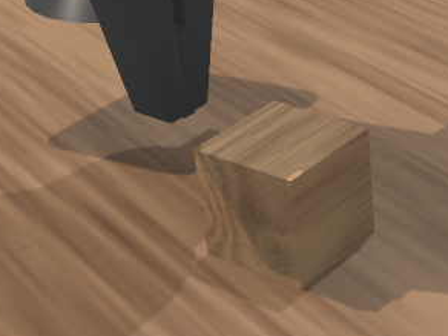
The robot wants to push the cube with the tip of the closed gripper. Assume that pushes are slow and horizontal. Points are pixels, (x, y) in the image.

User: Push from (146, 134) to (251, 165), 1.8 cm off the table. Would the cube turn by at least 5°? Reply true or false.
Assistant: false
